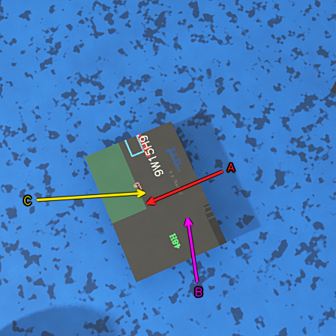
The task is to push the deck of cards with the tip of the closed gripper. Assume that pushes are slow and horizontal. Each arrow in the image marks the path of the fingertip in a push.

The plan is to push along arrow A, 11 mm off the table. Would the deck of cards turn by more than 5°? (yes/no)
no
